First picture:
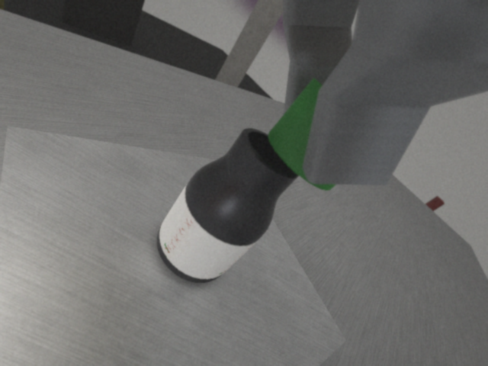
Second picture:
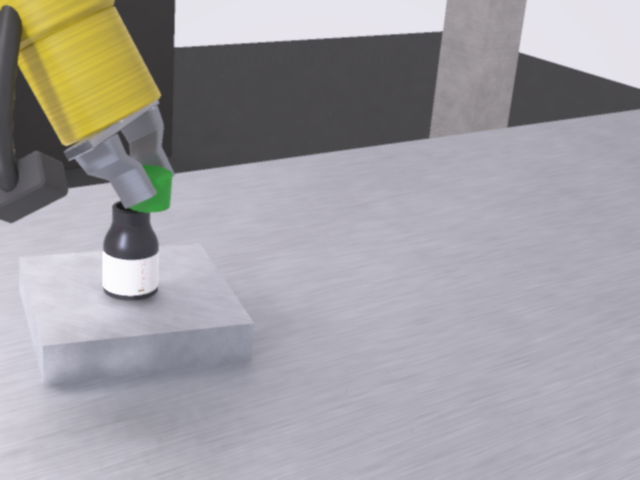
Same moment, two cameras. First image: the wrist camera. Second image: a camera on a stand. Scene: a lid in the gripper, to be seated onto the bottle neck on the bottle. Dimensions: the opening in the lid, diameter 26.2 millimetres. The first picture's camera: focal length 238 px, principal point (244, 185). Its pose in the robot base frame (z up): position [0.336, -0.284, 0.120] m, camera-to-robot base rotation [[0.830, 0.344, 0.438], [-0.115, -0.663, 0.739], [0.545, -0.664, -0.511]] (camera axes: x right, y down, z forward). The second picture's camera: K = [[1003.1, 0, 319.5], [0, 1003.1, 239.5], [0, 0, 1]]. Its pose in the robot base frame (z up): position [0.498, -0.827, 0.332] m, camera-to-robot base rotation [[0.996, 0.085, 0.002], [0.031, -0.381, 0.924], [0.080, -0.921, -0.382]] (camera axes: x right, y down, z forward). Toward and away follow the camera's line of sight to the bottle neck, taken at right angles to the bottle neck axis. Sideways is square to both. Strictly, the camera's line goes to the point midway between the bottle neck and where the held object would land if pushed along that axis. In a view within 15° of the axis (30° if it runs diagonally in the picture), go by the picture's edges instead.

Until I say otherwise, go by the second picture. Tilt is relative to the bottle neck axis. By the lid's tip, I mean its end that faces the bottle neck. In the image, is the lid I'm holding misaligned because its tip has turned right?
No

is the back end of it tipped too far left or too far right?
right

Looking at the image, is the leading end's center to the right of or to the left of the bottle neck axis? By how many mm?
Right, 10.3 mm

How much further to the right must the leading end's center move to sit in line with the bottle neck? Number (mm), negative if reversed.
-10.3

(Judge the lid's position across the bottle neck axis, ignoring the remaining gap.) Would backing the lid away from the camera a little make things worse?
No

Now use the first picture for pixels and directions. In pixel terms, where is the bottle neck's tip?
(272, 151)

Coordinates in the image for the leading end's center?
(300, 159)

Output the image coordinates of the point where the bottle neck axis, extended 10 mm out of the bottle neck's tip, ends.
(291, 127)

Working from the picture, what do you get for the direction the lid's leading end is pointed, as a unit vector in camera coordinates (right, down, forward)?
[-0.58, 0.66, 0.48]

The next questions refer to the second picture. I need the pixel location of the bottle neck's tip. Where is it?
(131, 205)

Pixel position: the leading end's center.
(147, 204)

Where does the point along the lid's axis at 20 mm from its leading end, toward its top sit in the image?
(149, 175)

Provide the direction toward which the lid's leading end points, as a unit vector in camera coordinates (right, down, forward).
[-0.13, 0.92, 0.37]

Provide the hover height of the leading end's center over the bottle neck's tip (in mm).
2.2 mm

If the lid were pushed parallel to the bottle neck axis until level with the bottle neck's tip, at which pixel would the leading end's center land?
(147, 207)

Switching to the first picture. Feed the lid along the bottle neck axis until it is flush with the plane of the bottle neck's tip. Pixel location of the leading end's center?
(296, 164)

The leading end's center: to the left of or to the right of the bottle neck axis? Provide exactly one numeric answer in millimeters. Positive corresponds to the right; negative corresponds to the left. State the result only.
+9.2

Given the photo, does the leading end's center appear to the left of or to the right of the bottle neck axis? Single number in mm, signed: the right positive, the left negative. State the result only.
+9.2
